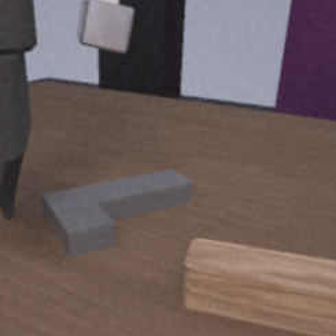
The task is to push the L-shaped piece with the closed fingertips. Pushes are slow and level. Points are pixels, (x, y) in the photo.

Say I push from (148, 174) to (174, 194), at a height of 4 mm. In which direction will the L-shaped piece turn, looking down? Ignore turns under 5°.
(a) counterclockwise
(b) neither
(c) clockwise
c
